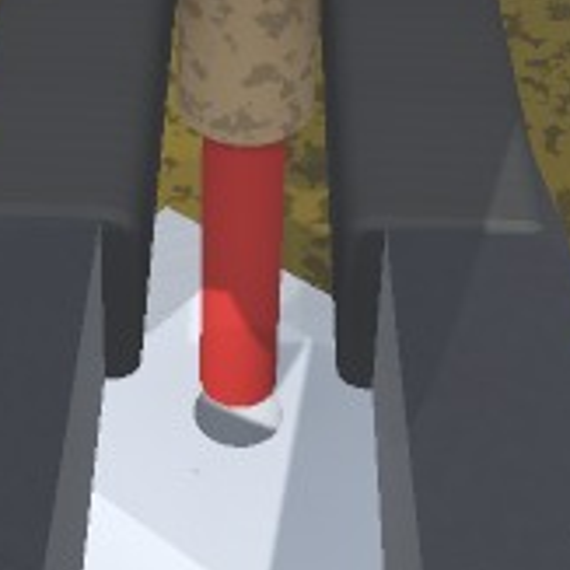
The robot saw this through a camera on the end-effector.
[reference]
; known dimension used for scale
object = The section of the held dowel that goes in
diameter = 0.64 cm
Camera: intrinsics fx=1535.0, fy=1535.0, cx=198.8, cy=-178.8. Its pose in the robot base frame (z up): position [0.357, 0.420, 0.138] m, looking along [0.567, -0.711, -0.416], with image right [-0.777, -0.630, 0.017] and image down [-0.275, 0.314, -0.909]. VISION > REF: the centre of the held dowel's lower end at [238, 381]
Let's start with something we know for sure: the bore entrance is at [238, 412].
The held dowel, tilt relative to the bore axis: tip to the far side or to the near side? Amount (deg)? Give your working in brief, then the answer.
If it were straight, the held dowel would be seen about 45° from end-on
It's seen about 42° from end-on
Its top leans 45 - 42 = 3° to the near side, so its tip points to the far side
Final answer: far side, 3 degrees

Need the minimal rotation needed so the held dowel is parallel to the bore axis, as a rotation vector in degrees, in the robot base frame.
[3, 2, 0]

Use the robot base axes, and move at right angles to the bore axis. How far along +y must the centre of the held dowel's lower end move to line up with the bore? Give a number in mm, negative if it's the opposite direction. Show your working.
Move right ≈ 0.1 mm, along [-0.81, -0.59, 0.00]
Move to the far side ≈ -3.0 mm, along [0.59, -0.81, 0.00]
y: 0.1 × -0.59 + -3.0 × -0.81 = 2.4 mm
Final answer: +2.4

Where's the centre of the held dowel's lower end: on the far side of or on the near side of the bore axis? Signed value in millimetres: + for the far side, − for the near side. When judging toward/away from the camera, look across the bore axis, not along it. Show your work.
Tip at [238, 381], bore at [238, 412]
Gap along the axis ≈ 0.3 mm
Pushed straight in, it lands at [237, 384]
Its miss has a component of 27.9 px to the far side
Scale that way ≈ 9.21 px/mm
Offset = 27.9 / 9.21 = 3.0 mm
Final answer: +3.0

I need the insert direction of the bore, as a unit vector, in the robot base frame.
[0.00, 0.00, -1.00]

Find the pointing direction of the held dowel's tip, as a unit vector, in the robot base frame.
[0.03, -0.05, -1.00]
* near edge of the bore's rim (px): [237, 447]
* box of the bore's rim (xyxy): [193, 378, 283, 447]
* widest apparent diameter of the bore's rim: 89 px
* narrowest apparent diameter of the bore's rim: 68 px
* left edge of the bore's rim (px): [193, 409]
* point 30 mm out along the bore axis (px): [249, 104]
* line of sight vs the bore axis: 44 degrees
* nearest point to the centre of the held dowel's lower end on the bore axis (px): [238, 409]
